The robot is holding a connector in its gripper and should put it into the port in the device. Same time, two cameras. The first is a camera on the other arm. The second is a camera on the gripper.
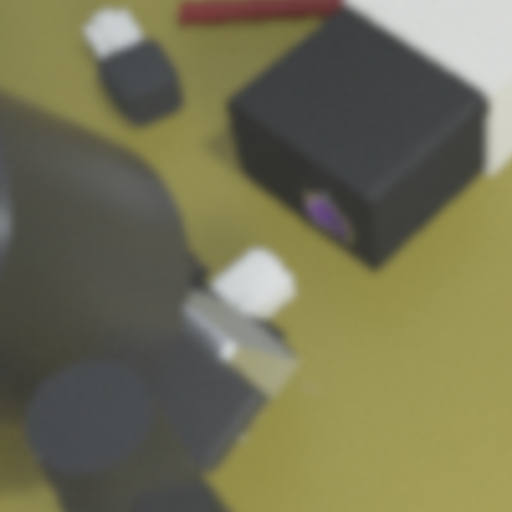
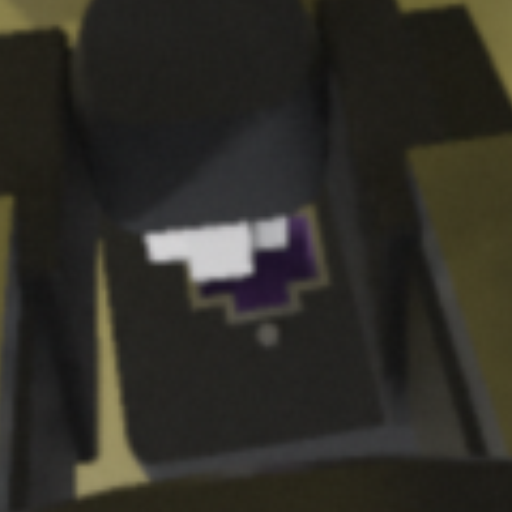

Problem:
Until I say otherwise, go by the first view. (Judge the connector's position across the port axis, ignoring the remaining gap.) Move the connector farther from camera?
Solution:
Yes
